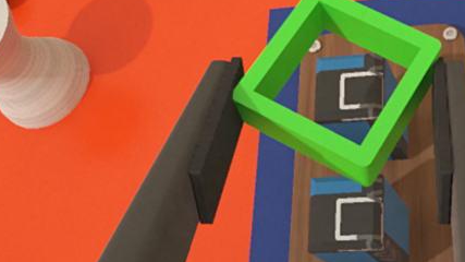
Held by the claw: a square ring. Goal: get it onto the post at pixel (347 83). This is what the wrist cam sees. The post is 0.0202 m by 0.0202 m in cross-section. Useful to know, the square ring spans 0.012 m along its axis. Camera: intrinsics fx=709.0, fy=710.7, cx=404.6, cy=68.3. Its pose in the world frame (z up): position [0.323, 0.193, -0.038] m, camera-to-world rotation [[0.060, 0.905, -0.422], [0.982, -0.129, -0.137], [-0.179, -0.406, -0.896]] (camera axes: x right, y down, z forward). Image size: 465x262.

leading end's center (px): (342, 94)
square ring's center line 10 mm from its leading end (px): (339, 73)
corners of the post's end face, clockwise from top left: (321, 60), (374, 56), (374, 107), (318, 111)
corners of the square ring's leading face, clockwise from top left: (319, 11), (441, 68), (369, 189), (239, 121)
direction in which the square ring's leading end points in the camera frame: [0.00, 0.49, 0.87]
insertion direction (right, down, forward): [0.18, 0.41, 0.90]
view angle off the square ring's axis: 28°
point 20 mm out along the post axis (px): (327, 54)
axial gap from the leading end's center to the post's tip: 36.5 mm
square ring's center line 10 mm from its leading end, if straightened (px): (330, 77)
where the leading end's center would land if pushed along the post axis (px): (376, 144)
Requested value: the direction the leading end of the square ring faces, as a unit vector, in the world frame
[0.08, -0.18, -0.98]
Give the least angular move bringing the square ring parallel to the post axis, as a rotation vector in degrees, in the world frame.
[11, 4, 0]
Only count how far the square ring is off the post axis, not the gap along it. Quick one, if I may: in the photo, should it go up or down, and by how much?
Up, 18.8 mm
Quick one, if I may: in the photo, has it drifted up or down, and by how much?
Down, 18.8 mm
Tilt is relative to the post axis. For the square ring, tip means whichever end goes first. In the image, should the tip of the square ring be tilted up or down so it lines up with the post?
up
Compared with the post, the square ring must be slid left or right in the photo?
Left
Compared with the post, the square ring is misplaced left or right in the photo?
Right
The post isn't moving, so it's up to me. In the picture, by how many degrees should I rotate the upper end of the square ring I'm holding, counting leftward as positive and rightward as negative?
10°
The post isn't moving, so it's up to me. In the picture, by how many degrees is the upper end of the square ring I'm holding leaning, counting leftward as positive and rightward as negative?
-10°
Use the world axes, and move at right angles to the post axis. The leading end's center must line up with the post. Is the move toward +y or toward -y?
-y
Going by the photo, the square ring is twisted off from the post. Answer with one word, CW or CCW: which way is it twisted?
CW
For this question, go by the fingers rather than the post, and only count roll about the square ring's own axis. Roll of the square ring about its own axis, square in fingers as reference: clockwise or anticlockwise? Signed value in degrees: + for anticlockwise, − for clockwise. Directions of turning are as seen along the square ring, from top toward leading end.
-29
